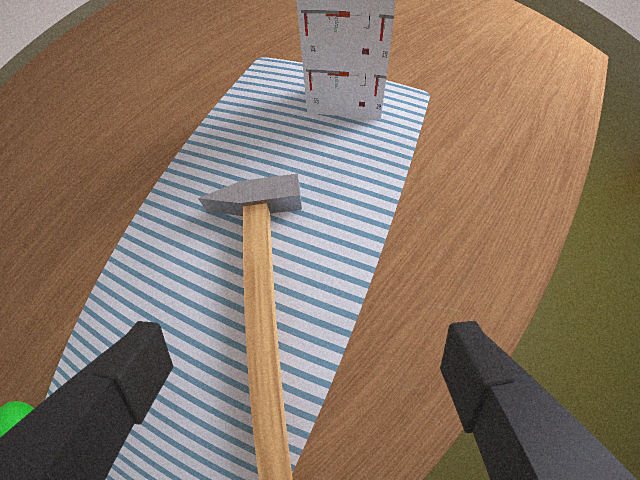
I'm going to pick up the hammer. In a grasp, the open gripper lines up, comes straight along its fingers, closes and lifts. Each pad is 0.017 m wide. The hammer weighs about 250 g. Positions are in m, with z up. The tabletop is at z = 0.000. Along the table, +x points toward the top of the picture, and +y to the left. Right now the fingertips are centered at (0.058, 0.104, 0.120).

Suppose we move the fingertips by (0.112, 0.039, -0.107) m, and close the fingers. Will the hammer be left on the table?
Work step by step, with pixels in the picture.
Open fingertips: (209, 217) and (326, 213)
Their height above the table: 0.013 m
Way in: clear.
The fingers overlap it by 0.012 m from their tips.
Width at the pads: 0.019 m
Once gripped, the pads press on it about 5° from head-on.
Weight: about 250 g
Center of mass: (259, 214)
The pads can hold that.
Answer: No.
